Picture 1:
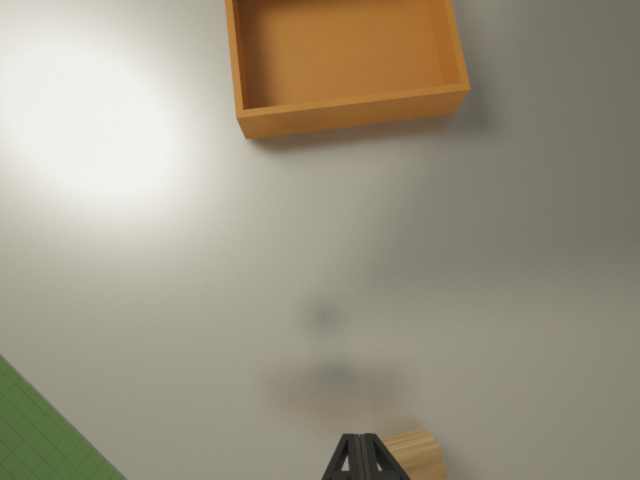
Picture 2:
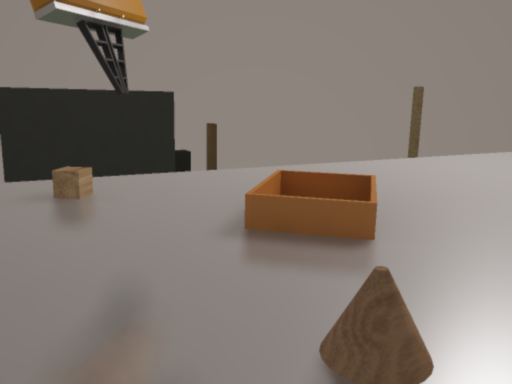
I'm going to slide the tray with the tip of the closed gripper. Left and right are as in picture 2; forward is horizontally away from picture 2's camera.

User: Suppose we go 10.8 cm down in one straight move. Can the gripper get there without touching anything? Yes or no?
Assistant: No
